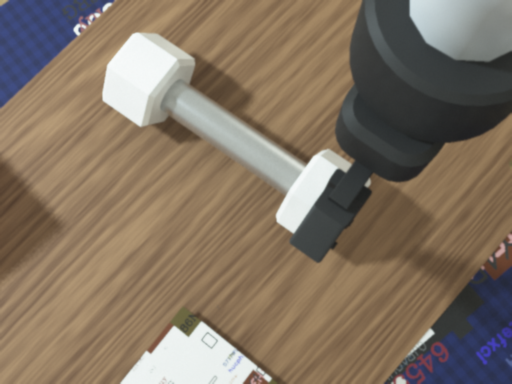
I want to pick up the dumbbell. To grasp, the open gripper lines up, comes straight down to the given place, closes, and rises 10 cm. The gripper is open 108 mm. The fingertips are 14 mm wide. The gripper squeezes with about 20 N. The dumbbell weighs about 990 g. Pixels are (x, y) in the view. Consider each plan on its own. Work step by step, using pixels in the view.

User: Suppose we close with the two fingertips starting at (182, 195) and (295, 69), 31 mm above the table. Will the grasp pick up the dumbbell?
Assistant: Way in: clear.
The fingers overlap it by 6 mm from their tips.
They meet a corner or a slope.
That's too steep for friction to hold.
Answer: No.

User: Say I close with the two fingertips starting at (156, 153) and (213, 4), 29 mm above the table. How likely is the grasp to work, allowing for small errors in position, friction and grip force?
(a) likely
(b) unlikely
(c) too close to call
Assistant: Way in: clear.
The fingers overlap it by 21 mm from their tips.
They meet a corner or a slope.
That's too steep for friction to hold.
Answer: b
